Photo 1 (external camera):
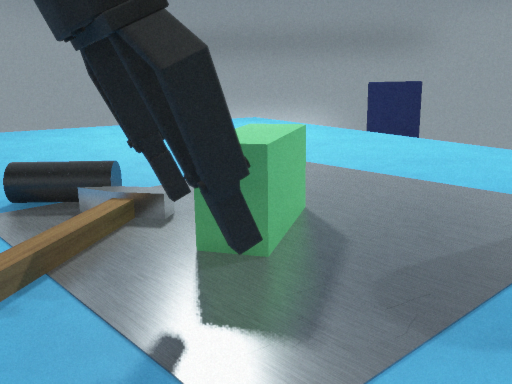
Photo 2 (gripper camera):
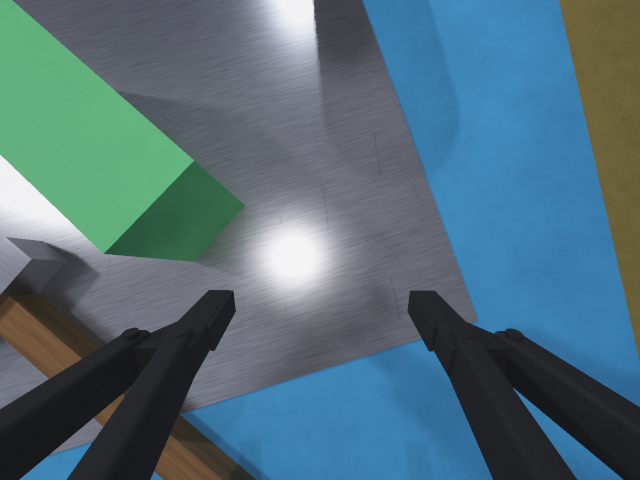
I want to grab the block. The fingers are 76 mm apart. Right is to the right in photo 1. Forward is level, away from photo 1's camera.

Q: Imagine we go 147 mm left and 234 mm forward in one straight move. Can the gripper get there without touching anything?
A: Yes.
